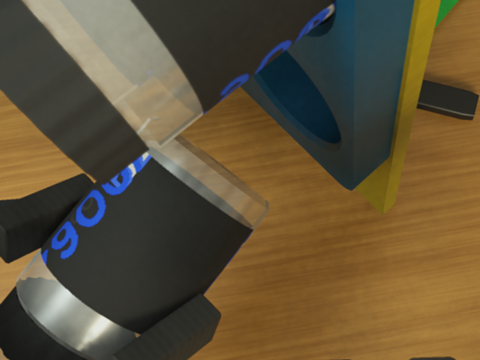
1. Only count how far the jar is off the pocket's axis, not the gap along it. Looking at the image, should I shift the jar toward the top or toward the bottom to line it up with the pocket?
Shift it toward the top of the image.

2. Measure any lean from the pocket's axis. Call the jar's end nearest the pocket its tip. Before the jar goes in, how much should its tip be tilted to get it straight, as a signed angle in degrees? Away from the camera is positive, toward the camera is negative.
+6.0°

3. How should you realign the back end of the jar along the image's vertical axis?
Tilt it up

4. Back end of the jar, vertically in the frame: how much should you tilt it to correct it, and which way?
11.8°, up

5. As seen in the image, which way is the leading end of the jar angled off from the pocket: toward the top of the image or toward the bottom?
top

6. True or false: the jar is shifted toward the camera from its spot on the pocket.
False
